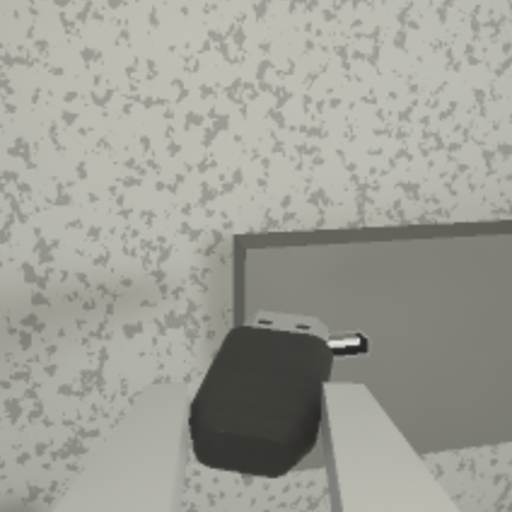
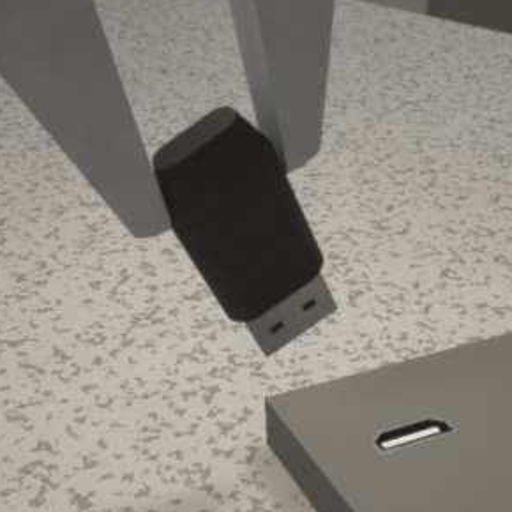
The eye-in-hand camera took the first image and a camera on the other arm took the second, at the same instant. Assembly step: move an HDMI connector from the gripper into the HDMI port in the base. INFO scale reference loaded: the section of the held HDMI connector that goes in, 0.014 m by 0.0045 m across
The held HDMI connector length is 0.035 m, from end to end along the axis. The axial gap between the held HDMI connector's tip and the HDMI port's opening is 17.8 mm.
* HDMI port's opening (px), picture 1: (335, 345)
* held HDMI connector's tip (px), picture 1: (287, 325)
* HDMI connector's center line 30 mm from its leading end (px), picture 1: (250, 429)
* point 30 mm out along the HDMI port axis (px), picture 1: (399, 420)
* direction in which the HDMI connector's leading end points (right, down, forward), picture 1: [0.20, -0.34, 0.92]
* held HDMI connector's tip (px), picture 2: (297, 327)
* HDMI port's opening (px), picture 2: (411, 433)
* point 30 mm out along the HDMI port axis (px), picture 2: (430, 269)
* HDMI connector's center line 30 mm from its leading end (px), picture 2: (212, 172)
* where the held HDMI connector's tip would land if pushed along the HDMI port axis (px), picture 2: (297, 417)
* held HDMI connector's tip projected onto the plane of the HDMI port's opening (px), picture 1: (260, 289)

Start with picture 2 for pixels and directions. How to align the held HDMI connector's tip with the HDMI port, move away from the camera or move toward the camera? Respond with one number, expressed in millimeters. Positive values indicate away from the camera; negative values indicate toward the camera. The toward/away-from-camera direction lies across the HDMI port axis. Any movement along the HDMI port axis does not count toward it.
-3.5

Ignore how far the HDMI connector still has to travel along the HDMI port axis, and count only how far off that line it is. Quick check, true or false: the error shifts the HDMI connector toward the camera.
False

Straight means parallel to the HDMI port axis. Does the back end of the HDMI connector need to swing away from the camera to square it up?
Yes

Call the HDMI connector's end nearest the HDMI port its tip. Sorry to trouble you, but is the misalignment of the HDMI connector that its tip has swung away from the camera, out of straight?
Yes

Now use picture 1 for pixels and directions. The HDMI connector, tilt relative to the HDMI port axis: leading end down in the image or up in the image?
up

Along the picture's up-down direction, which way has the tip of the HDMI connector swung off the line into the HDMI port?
Upward
